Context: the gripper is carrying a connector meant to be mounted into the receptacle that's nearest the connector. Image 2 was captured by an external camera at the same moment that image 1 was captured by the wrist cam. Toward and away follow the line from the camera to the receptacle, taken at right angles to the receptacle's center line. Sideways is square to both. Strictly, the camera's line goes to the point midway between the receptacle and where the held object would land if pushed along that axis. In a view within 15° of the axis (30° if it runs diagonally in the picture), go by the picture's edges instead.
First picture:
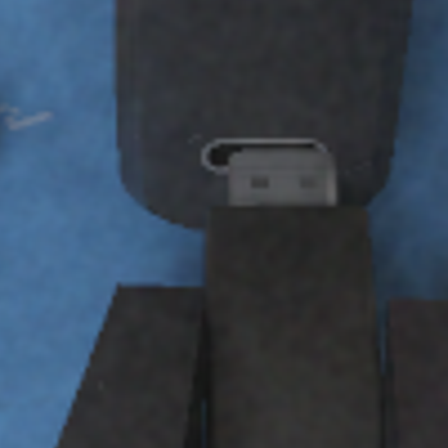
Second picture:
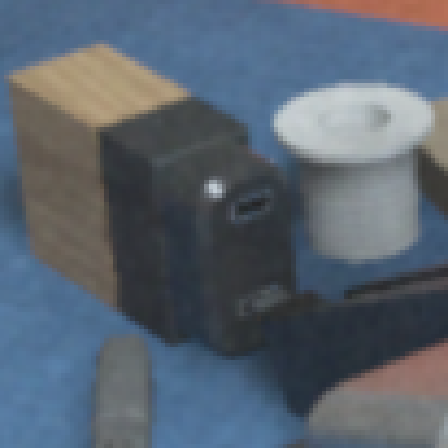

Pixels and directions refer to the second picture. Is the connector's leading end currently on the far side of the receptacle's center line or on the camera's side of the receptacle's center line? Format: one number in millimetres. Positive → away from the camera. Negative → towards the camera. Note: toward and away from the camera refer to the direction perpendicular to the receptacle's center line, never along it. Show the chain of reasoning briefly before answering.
The second picture: tip at [266, 300], receptacle at [260, 302]
The first picture: tip at [281, 158], receptacle at [265, 155]
Let g be the gap along the axis, d the offset away from the second picture's camera, and s the offset downward in the second picture
s ≈ -0.8 mm
In the second picture it looks 0.8 mm out along the axis: 0.67 g + 0.74 d = 0.8
In the first picture it looks 1.3 mm across the axis (right is positive): 0.65 d - 0.76 s = 1.3
Solving: g = 0.0 mm, d = 1.1 mm
=> 1.1

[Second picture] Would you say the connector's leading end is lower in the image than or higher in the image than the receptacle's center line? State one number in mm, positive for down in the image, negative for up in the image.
-0.8

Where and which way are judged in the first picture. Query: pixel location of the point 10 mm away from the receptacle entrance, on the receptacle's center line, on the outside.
[270, 261]

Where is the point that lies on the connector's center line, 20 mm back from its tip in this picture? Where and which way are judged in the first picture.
[291, 380]

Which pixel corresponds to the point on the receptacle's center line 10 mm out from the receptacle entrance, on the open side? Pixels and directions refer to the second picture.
[290, 320]

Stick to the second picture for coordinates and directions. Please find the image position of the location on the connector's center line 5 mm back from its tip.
[281, 310]

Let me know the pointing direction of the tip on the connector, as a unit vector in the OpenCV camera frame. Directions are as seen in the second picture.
[-0.64, -0.40, 0.66]

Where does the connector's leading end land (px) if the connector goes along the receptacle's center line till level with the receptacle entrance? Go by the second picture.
[265, 300]

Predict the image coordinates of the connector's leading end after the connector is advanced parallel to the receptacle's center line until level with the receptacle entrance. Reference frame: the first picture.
[281, 156]
